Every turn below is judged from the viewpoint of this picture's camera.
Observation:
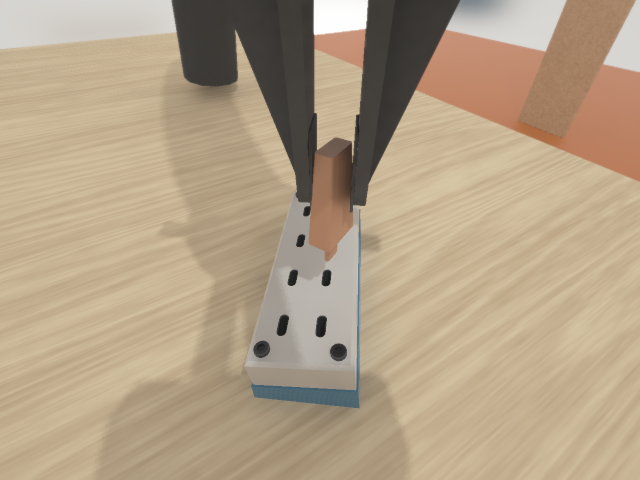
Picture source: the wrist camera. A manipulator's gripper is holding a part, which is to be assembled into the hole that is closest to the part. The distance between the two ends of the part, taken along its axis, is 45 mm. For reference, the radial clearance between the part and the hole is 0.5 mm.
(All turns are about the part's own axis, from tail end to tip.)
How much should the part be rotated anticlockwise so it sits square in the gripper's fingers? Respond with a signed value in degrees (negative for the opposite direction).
+27
